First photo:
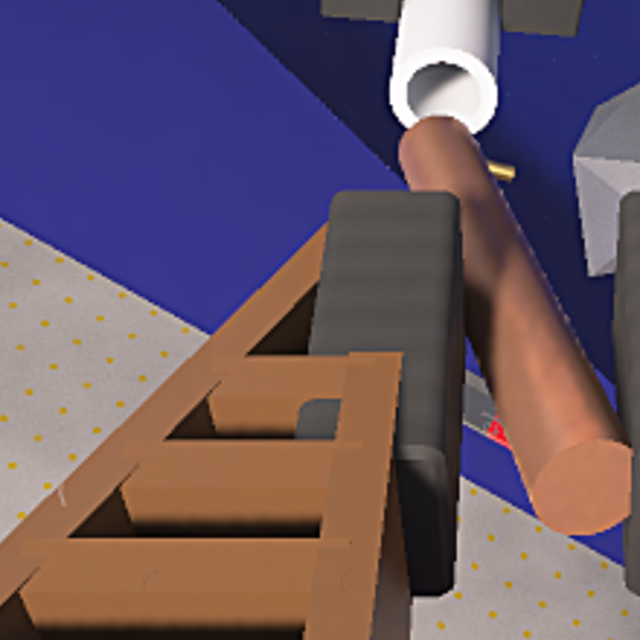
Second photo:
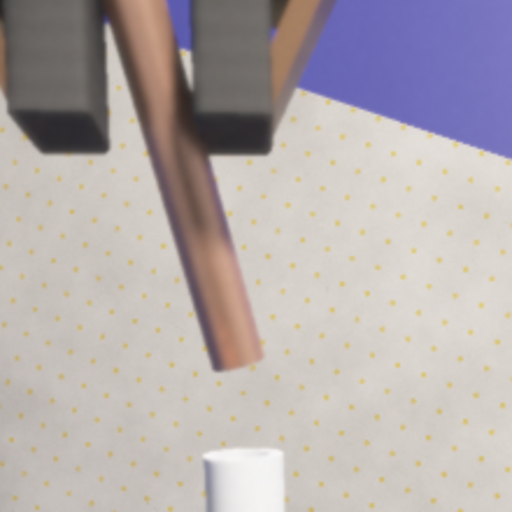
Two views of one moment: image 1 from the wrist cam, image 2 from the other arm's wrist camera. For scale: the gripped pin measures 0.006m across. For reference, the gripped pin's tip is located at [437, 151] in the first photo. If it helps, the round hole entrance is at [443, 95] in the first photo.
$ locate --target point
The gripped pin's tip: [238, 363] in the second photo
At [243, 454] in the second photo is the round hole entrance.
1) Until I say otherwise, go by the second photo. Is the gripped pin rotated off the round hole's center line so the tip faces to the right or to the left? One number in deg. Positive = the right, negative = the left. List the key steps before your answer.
Tip at [238, 363]
30 mm back along its center line: [156, 76]
If it were straight, that would be at [227, 76]
The difference has a component of 70.1 px to the left
At about 9.92 px/mm, that's 70.1 / 9.92 = 7.1 mm
Its rear end leans asin(7.1 / 30) = 14° that way, so its tip points to the right
=> 14
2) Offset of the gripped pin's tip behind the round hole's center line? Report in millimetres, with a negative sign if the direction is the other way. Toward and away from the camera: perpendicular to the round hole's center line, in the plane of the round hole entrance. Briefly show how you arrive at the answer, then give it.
The second photo: tip at [238, 363], round hole at [243, 454]
The first photo: tip at [437, 151], round hole at [443, 95]
Let g be the gap along the axis, d the offset away from the second photo's camera, and s the offset to the right in the second photo
s ≈ -0.1 mm
In the second photo it looks 10.1 mm out along the axis: 0.99 g + 0.14 d = 10.1
In the first photo it looks 4.3 mm out along the axis: 0.51 g + 0.85 d + 0.13 s = 4.3
Solving: g = 10.4 mm, d = -1.1 mm
=> -1.1
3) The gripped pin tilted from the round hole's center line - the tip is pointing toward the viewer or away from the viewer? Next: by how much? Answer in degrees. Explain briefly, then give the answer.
If it were straight, the gripped pin would be seen about 87° from end-on
It's seen about 79° from end-on
Its rear end leans 87 - 79 = 8° toward the viewer, so its tip points away from the viewer
=> 8° away
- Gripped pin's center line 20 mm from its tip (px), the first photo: [491, 272]
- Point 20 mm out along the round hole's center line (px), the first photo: [430, 238]
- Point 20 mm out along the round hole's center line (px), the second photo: [236, 273]
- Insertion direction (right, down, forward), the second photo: [0.02, 0.99, 0.15]
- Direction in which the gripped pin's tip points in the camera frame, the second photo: [0.23, 0.92, 0.32]
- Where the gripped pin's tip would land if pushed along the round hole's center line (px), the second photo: [242, 455]
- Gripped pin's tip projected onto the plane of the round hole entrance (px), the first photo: [443, 83]
